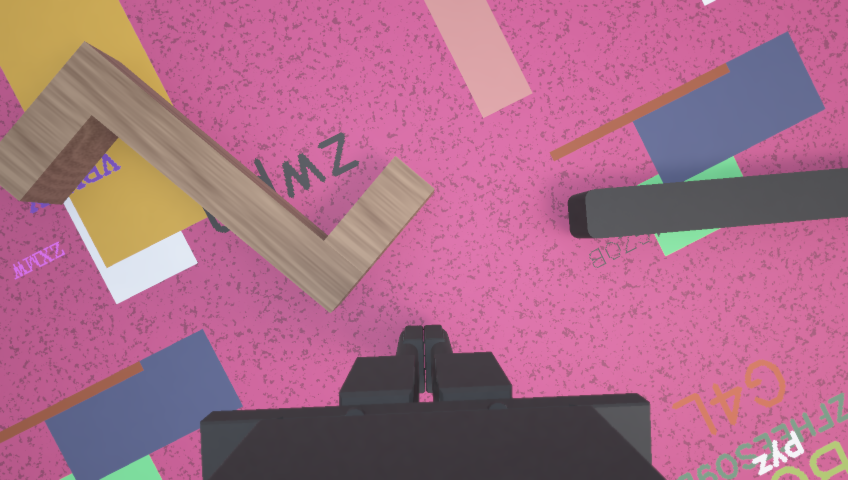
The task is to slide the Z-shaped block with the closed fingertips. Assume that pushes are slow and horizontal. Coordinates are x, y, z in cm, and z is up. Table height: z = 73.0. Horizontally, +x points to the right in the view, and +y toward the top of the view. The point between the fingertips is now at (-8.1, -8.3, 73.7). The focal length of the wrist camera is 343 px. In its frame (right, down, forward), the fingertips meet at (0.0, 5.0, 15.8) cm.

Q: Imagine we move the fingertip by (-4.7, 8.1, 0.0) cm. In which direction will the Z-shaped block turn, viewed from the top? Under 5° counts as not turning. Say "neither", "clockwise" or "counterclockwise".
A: counterclockwise

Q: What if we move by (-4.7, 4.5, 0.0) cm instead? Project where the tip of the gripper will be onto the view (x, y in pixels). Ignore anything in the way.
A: (320, 251)

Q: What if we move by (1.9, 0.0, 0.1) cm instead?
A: (465, 349)

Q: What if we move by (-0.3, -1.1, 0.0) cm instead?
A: (416, 372)

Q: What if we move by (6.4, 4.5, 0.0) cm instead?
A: (562, 250)
